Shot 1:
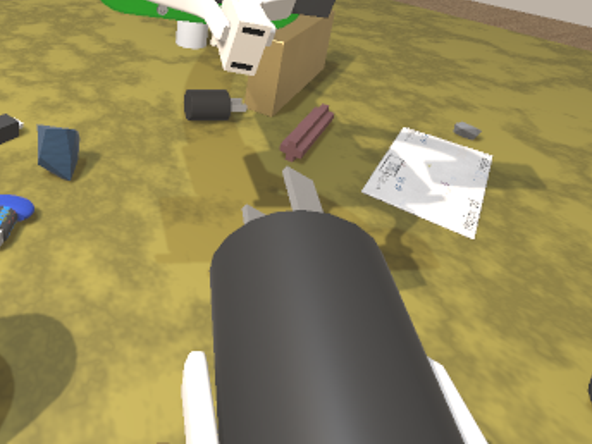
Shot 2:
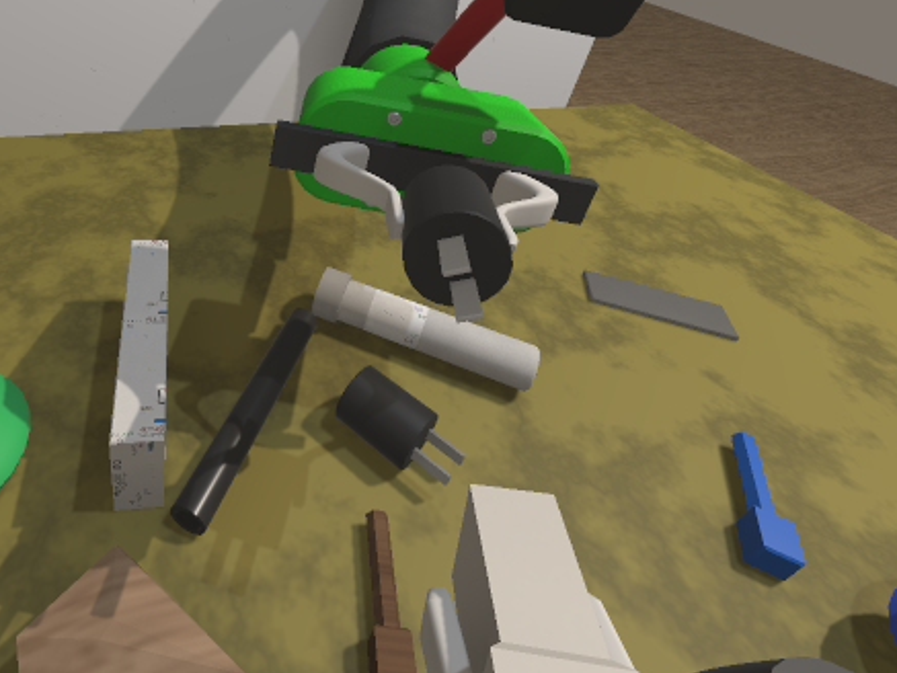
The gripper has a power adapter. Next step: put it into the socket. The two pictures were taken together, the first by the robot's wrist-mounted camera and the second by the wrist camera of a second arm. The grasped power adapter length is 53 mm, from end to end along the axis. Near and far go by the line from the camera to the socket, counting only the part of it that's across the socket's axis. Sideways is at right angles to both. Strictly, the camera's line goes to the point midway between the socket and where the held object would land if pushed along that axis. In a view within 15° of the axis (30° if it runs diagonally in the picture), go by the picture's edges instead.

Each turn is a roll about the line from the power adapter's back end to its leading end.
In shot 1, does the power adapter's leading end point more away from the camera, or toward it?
Away

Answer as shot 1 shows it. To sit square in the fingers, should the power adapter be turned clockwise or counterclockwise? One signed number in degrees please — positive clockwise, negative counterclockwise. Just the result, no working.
-30

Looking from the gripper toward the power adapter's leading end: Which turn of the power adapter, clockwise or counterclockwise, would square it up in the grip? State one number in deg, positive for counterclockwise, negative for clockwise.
30

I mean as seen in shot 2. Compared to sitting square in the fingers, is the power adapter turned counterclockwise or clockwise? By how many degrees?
30 degrees counterclockwise
